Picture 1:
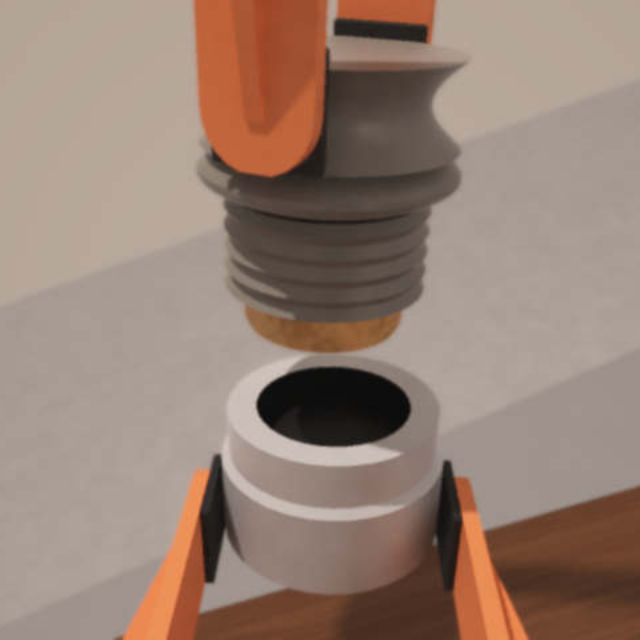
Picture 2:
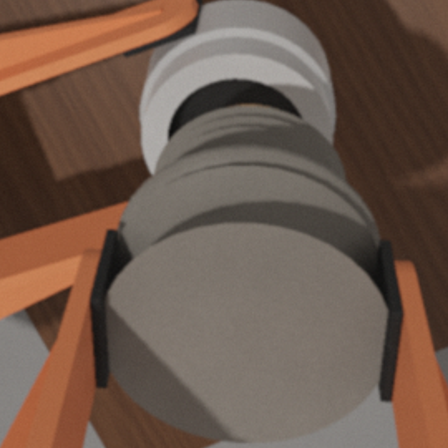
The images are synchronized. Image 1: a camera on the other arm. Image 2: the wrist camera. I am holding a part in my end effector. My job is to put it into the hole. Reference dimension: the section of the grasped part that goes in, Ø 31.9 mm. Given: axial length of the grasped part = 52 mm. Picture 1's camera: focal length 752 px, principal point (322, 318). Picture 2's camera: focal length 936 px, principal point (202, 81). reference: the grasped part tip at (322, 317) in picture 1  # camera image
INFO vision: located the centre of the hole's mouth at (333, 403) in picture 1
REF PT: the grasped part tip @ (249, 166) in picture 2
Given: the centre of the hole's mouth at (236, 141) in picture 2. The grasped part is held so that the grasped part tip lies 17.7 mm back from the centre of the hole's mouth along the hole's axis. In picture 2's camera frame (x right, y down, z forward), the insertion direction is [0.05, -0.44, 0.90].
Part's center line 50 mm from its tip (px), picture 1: (333, 61)
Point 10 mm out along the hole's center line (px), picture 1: (334, 360)
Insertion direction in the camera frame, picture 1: [-0.02, 0.91, 0.42]
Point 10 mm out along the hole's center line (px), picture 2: (236, 163)
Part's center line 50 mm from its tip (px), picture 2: (244, 332)
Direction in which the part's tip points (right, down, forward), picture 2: [0.06, -0.47, 0.88]
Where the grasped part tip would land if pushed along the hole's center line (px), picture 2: (249, 126)
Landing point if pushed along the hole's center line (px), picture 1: (321, 392)

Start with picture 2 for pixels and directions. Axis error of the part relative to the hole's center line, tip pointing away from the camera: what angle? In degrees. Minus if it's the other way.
-2

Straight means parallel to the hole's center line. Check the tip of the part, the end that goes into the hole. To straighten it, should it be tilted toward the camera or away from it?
Away from it

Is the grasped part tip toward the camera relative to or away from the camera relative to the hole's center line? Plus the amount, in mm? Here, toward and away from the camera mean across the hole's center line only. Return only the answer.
Toward, 4.0 mm

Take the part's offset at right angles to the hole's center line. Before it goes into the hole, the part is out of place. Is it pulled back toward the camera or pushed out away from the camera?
Pulled back
